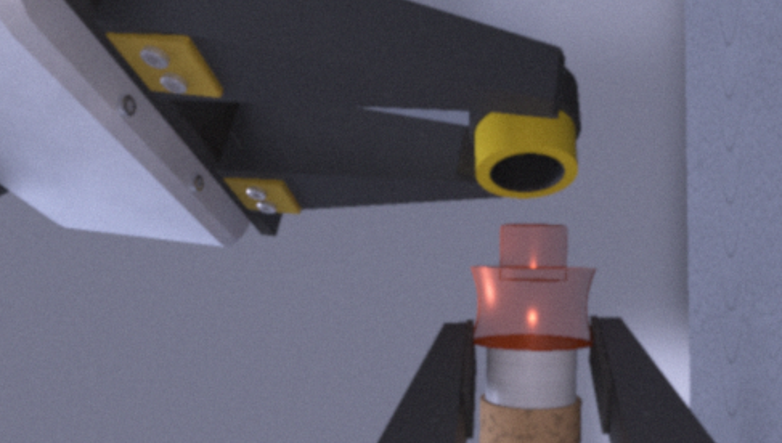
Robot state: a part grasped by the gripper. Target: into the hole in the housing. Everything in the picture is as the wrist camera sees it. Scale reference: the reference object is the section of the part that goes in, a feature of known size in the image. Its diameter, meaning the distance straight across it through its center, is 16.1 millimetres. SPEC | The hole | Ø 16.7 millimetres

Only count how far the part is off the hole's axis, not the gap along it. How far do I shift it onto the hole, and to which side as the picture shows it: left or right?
1.1 mm to the left

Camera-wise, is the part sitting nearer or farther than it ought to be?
farther

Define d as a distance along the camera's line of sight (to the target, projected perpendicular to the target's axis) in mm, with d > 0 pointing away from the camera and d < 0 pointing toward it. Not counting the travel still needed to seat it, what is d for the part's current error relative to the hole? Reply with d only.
3.8

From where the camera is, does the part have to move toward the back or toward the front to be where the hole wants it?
front

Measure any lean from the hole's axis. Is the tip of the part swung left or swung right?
It's swung right.

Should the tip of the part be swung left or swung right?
It should be swung left.

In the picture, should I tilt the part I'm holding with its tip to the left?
Yes

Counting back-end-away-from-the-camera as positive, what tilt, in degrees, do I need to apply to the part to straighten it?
-24 degrees

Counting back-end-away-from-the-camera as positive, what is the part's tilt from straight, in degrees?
24 degrees
